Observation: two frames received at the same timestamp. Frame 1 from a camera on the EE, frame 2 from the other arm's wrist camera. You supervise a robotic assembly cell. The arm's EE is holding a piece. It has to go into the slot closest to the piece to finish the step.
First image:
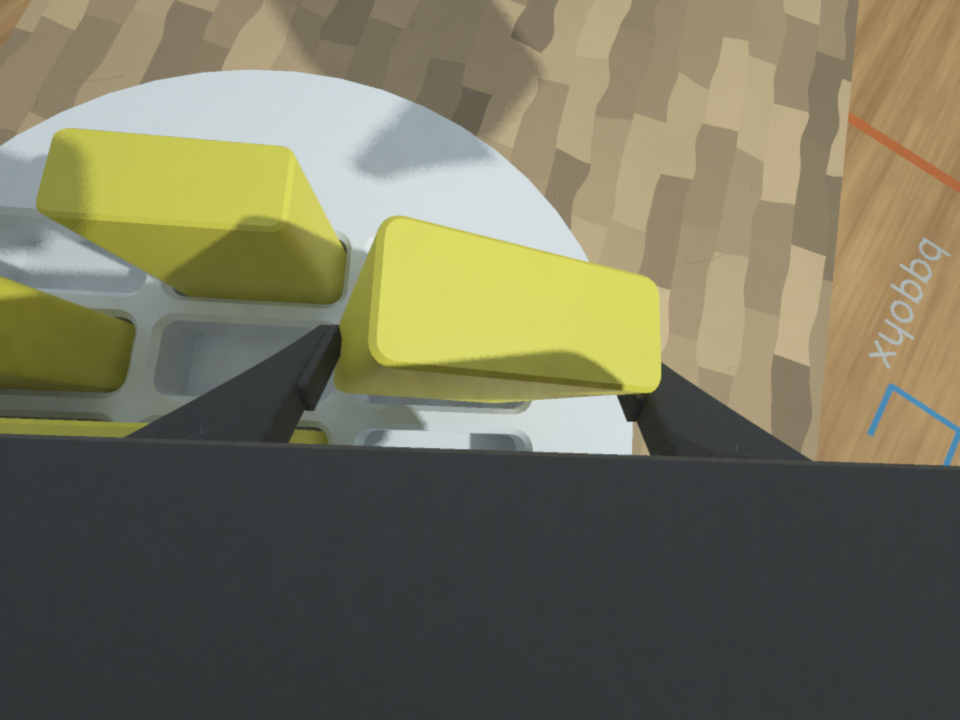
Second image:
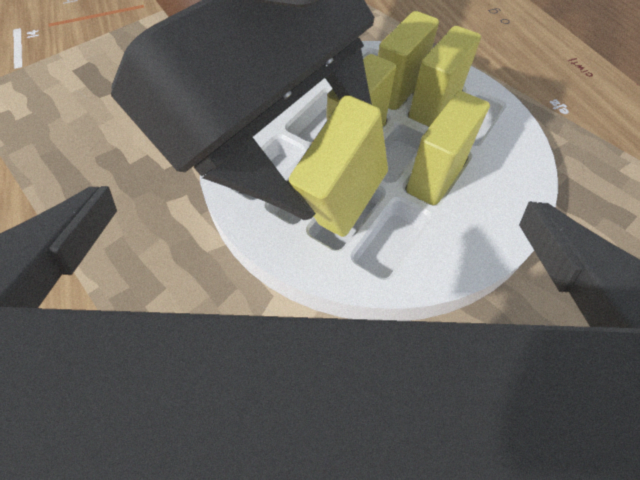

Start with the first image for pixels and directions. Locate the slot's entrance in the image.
[444, 368]
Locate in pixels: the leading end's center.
[427, 362]
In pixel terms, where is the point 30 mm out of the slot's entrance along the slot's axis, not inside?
[445, 349]
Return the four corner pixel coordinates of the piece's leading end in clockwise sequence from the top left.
[342, 318], [502, 340], [500, 400], [335, 389]
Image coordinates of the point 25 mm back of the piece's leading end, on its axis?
[455, 350]
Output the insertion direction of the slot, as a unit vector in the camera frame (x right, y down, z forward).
[-0.08, 0.18, 0.98]
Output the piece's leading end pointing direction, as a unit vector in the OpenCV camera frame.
[-0.40, 0.12, 0.91]
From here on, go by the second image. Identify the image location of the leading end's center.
[352, 195]
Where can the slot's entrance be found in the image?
[347, 210]
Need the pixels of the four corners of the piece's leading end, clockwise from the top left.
[360, 155], [388, 168], [344, 237], [317, 222]
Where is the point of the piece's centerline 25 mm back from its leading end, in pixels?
[346, 178]
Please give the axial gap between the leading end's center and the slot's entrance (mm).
9.9 mm
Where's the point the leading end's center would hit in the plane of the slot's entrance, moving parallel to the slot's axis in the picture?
[351, 204]
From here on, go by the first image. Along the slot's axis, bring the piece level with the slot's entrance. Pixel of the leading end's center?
[428, 367]
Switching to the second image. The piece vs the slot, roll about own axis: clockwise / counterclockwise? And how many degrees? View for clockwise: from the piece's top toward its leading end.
0 degrees
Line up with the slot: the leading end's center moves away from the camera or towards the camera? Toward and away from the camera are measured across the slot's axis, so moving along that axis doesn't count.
Towards
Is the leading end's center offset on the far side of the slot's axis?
Yes
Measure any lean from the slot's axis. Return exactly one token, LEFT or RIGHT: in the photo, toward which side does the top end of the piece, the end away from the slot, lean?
LEFT
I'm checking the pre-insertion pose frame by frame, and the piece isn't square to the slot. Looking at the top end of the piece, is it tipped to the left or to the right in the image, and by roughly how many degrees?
To the left, about 11°
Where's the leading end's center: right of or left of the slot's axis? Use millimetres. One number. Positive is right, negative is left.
2.6
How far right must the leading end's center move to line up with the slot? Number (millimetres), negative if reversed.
-2.6
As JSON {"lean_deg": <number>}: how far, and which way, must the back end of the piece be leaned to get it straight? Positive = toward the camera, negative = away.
{"lean_deg": -16}
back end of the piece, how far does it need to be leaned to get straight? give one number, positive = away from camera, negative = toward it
+16°
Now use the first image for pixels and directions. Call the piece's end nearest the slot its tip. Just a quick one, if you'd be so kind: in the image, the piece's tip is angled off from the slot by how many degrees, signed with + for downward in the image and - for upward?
-3°
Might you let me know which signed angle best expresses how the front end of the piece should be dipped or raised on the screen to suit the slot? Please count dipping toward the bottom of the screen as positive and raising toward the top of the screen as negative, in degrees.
+3°
